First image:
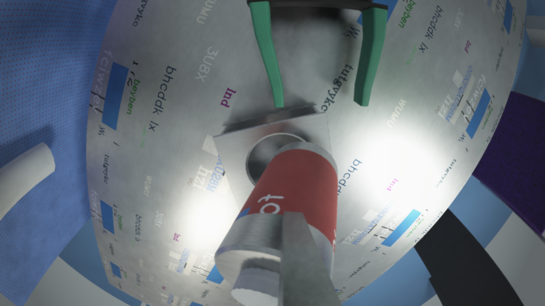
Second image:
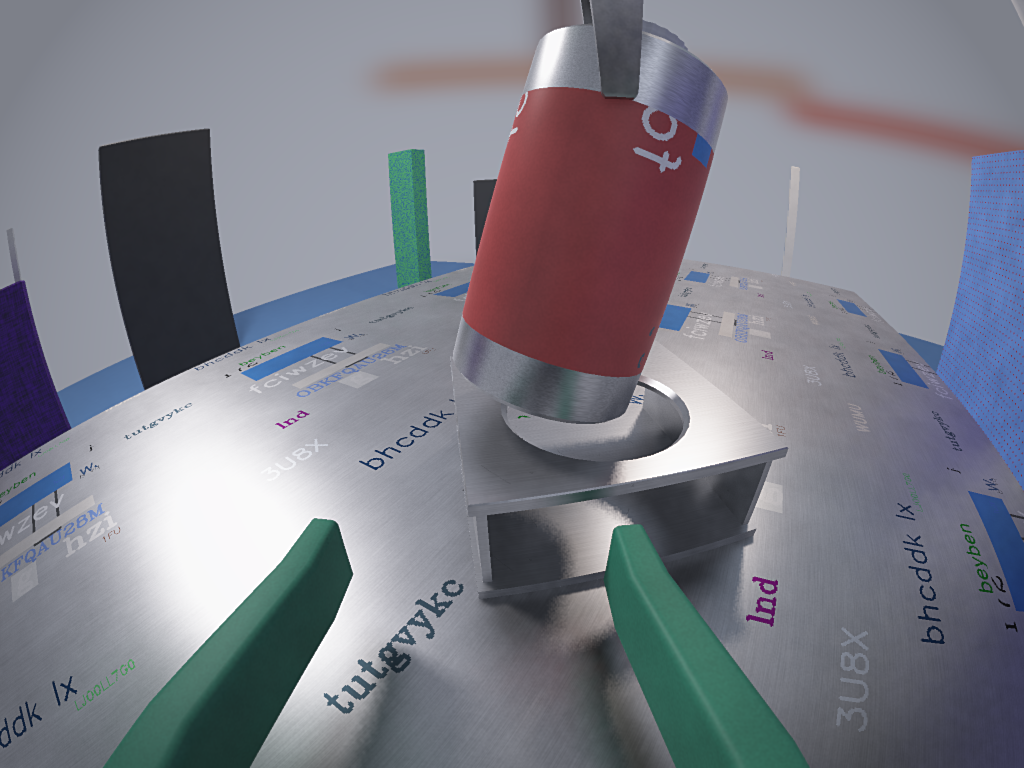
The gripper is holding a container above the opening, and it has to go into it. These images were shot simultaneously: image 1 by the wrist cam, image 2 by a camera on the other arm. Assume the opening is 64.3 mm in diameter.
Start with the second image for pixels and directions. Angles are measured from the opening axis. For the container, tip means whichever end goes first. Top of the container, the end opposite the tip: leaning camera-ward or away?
Away

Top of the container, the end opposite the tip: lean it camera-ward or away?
Camera-ward

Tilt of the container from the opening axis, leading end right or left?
left

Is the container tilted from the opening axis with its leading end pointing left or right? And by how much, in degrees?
16 degrees left

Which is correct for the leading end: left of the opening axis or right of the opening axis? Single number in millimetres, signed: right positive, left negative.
-20.1

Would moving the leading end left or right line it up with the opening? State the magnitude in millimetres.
20.1 mm right
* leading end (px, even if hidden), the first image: (303, 172)
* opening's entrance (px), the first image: (281, 167)
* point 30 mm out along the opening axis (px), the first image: (282, 183)
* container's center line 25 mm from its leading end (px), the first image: (299, 188)
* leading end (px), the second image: (540, 379)
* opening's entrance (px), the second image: (596, 404)
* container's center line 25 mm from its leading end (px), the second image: (561, 312)
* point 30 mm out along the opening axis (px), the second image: (601, 324)
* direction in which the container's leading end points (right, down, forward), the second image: [-0.26, 0.89, 0.37]
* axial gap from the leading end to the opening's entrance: 9.4 mm
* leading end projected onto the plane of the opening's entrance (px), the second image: (540, 403)
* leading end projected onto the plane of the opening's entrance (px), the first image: (302, 167)

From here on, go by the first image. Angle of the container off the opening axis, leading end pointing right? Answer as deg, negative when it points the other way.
+17

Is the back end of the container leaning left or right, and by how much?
Left, 17°
